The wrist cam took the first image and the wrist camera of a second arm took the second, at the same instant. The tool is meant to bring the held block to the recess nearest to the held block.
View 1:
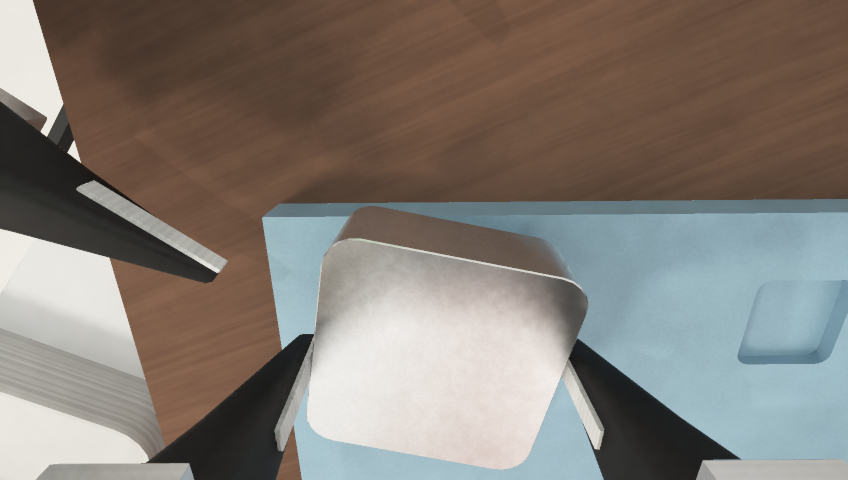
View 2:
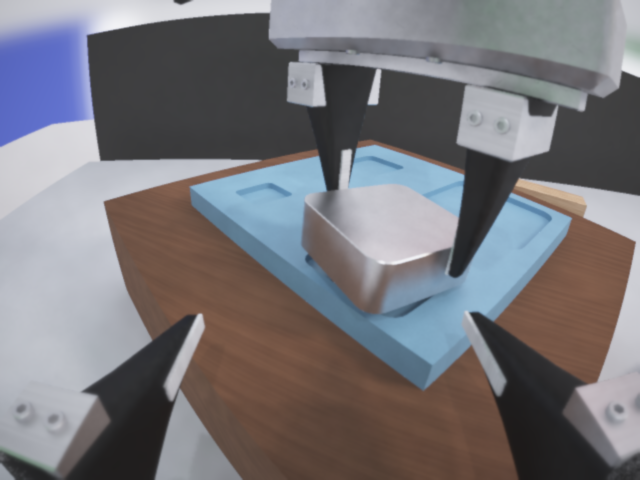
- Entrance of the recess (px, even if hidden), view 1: (448, 326)
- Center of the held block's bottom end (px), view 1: (437, 316)
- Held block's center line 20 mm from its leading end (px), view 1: (435, 364)
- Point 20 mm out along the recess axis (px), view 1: (453, 370)
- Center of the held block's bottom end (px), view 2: (383, 259)
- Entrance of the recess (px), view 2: (386, 263)
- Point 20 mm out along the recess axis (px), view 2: (392, 224)
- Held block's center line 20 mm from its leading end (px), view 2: (392, 217)
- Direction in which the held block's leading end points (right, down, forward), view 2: [-0.10, 0.87, 0.49]
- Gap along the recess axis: 6.9 mm
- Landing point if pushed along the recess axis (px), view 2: (381, 273)
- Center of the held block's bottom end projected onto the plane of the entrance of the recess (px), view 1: (436, 303)

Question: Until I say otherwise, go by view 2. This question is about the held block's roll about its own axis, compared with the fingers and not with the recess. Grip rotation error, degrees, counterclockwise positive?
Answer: -11°

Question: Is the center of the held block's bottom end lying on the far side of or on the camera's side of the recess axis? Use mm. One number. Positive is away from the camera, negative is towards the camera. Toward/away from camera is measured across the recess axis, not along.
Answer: -8.4

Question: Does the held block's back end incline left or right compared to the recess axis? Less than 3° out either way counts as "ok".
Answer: Right

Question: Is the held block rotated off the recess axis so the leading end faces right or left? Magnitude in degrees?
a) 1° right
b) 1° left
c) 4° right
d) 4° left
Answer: d

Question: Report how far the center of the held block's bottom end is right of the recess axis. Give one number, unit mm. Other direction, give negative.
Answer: -1.6

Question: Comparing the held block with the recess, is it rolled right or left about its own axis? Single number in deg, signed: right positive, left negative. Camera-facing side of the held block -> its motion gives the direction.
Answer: -11
